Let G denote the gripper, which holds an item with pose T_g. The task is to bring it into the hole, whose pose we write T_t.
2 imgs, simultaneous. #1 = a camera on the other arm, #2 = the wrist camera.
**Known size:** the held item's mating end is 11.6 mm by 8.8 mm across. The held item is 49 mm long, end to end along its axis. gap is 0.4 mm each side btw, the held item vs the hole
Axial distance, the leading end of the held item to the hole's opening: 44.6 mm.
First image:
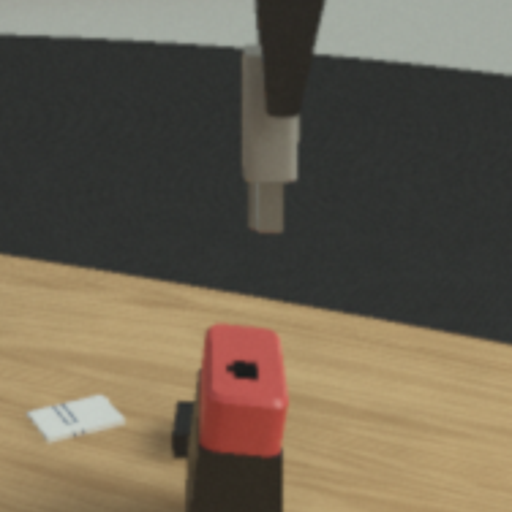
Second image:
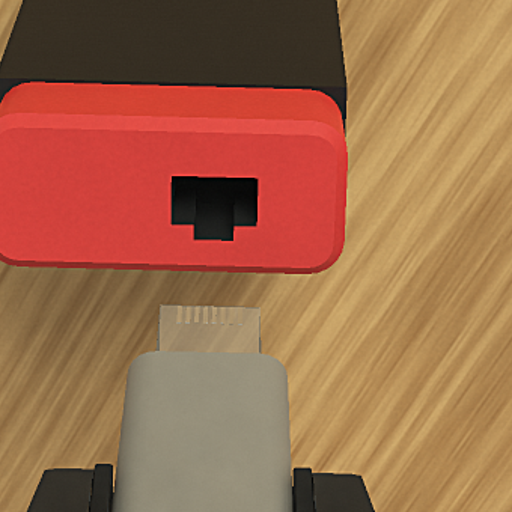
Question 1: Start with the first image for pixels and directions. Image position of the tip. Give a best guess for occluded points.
[269, 225]
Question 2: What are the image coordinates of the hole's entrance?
[245, 370]
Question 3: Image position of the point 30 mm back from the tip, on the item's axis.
[269, 119]
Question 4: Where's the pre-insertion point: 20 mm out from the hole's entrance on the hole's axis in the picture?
[254, 306]
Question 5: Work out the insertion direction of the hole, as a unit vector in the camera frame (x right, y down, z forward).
[-0.10, 0.86, 0.49]
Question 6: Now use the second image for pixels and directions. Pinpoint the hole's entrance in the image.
[214, 201]
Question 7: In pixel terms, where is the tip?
[209, 329]
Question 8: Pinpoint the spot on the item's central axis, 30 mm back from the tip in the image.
[203, 492]
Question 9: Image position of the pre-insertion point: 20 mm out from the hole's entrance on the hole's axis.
[210, 255]
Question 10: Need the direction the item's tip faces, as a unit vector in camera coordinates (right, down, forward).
[0.00, -0.34, 0.94]
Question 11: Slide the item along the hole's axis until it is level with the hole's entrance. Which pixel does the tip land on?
[217, 196]
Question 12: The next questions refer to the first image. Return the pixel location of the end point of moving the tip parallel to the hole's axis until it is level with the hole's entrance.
[248, 371]
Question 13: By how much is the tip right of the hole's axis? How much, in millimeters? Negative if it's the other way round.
0.9
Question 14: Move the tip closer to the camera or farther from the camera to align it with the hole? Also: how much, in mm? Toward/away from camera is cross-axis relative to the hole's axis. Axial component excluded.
farther, 0.4 mm
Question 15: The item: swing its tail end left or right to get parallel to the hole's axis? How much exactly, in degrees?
right, 7°
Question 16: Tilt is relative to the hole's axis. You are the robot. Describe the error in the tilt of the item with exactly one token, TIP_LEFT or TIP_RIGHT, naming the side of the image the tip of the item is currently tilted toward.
TIP_RIGHT
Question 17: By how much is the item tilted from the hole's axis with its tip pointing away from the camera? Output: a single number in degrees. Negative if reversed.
1
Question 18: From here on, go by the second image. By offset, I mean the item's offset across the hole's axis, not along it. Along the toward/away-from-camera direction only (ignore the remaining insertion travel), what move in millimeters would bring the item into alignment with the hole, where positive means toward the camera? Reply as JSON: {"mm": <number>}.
{"mm": -0.8}
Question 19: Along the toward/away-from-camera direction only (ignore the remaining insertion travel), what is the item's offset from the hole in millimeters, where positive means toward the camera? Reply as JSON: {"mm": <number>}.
{"mm": 0.8}
